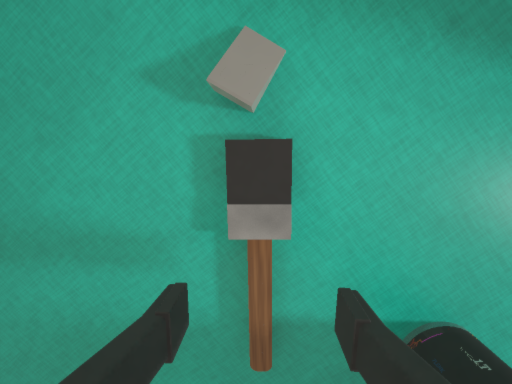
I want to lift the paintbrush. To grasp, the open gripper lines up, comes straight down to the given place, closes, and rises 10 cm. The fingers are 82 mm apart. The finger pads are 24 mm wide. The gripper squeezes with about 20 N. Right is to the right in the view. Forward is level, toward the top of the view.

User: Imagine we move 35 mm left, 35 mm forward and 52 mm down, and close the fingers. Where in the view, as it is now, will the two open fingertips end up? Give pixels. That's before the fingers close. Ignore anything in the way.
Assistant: [164, 217] and [270, 219]

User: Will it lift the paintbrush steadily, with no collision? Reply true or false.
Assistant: false
